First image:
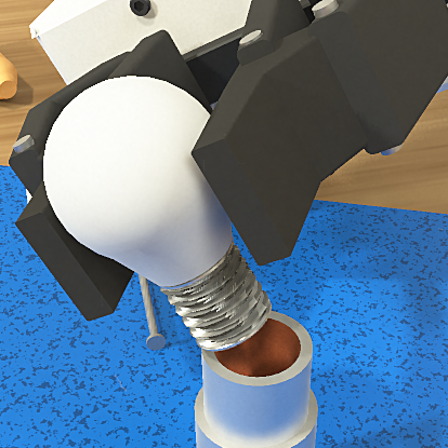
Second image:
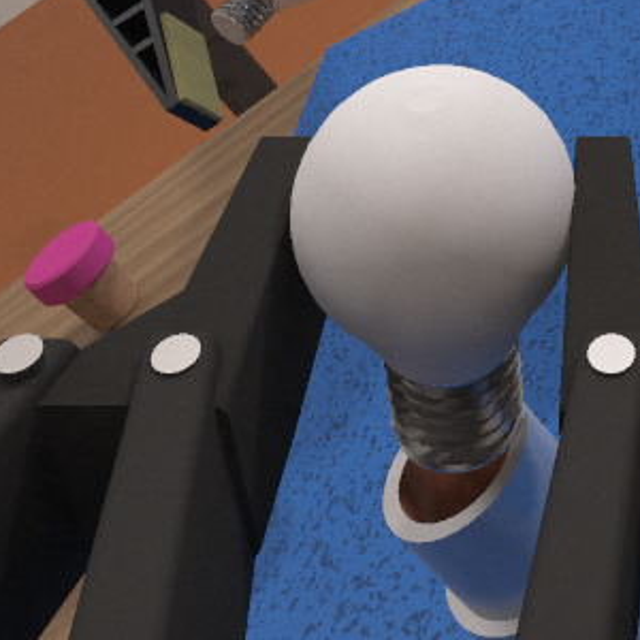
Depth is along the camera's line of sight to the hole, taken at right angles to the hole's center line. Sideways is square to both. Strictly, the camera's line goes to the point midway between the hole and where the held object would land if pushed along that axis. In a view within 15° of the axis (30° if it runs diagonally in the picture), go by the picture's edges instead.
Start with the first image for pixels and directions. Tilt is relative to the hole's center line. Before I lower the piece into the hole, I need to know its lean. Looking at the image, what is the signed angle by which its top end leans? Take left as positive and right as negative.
28°

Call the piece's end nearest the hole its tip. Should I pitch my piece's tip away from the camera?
Yes.

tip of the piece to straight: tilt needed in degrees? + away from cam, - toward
+9°

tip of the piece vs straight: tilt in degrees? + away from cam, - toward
-9°

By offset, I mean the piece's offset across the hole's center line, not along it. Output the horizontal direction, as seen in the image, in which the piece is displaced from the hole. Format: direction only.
left

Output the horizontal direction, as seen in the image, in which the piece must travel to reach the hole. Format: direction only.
right
